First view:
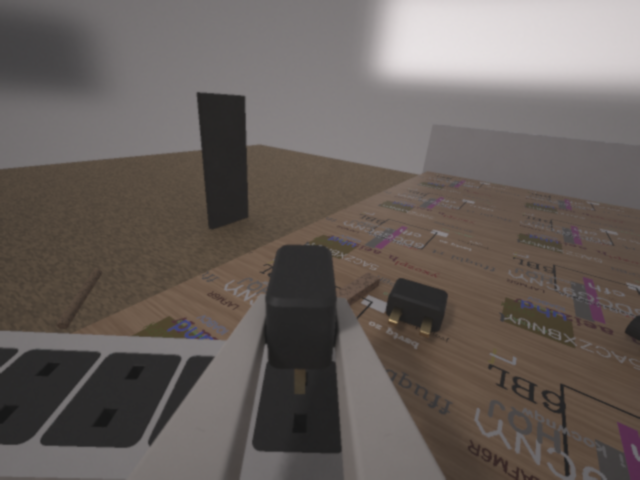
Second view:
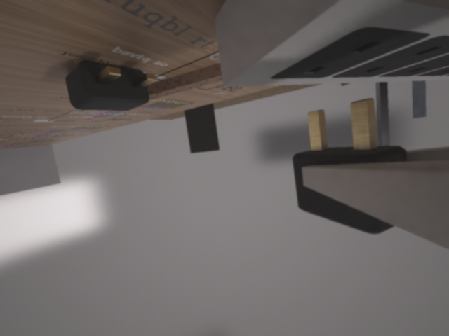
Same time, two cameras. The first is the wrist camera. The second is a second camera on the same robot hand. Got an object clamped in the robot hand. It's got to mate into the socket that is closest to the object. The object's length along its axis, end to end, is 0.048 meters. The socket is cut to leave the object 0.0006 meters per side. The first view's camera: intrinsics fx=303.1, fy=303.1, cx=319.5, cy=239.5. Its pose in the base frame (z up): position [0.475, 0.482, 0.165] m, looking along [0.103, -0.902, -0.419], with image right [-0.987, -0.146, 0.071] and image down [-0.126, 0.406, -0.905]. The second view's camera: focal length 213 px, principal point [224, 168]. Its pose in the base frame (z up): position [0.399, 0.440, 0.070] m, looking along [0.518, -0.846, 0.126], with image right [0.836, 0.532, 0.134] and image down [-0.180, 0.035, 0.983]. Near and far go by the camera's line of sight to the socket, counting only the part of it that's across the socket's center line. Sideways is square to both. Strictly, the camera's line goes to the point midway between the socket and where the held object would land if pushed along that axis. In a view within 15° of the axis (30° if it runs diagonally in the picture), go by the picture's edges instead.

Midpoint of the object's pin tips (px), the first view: [301, 365]
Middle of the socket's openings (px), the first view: [301, 398]
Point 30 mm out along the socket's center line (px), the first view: [304, 347]
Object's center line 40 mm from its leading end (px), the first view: [302, 286]
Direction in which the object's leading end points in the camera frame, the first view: [-0.04, 0.91, 0.42]
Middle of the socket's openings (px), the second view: [337, 60]
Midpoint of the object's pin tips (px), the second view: [336, 106]
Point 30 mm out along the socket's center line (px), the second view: [342, 135]
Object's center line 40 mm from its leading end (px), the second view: [344, 196]
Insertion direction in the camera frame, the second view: [-0.13, -0.98, -0.13]
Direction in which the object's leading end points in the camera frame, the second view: [-0.16, -0.98, -0.14]
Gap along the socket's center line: 17.3 mm
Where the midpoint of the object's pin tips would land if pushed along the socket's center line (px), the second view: [333, 63]
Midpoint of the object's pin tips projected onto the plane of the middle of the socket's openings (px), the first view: [299, 393]
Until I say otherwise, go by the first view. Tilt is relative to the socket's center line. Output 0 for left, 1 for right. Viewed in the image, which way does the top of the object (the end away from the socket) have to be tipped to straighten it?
1
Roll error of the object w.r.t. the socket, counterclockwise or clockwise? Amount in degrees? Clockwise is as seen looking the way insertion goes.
0.0°
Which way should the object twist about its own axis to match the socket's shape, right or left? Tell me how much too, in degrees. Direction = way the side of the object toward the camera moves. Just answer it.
0.0°
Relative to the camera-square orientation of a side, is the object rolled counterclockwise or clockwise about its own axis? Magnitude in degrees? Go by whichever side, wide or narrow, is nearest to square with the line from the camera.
Clockwise, 1.5°
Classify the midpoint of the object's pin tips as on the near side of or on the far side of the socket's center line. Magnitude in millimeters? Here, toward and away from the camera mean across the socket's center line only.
Far side, 2.6 mm
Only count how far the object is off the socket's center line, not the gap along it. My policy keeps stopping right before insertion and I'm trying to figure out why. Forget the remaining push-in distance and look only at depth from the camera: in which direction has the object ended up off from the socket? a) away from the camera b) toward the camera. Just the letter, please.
a
